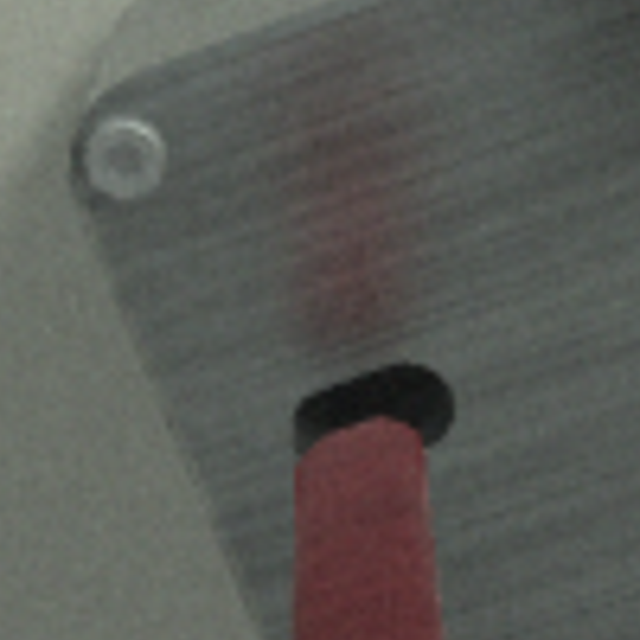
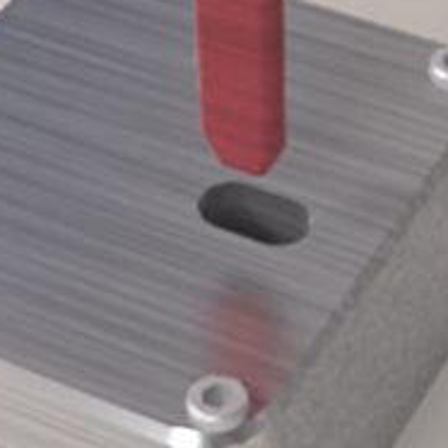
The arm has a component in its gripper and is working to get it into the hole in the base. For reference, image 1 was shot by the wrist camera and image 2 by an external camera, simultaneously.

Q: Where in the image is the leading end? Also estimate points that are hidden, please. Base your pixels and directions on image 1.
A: (358, 440)
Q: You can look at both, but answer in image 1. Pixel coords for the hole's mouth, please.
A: (372, 420)
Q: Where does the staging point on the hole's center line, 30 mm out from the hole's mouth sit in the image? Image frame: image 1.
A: (381, 593)
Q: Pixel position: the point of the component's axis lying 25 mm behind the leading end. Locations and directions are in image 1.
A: (364, 592)
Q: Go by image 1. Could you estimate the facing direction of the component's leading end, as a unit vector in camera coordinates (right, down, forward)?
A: [0.00, -0.34, 0.94]
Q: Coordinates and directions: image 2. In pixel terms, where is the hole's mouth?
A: (254, 213)
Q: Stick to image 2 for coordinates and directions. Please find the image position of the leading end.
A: (244, 164)
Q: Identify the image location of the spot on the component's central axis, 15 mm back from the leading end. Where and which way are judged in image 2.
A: (240, 52)
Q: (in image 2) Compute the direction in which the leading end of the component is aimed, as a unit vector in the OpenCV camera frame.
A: [0.05, 0.70, 0.71]
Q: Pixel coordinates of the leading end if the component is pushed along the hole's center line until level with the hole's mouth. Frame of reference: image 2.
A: (246, 229)
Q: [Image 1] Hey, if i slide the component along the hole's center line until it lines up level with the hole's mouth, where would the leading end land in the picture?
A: (356, 392)
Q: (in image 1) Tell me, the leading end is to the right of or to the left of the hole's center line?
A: Left
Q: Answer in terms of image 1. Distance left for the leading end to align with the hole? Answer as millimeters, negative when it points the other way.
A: -1
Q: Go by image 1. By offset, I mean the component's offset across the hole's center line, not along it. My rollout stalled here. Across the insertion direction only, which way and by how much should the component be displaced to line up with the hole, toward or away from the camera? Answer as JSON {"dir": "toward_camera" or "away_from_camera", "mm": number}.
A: {"dir": "away_from_camera", "mm": 2}
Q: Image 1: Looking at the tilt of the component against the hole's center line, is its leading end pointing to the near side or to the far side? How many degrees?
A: 0 deg
